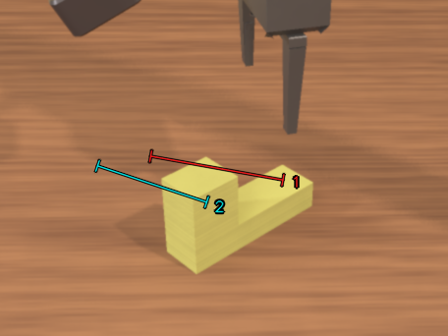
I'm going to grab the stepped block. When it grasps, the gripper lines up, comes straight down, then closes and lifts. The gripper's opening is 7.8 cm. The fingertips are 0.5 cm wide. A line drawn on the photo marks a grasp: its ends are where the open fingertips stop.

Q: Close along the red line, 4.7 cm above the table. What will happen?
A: It slips out as the fingers close.
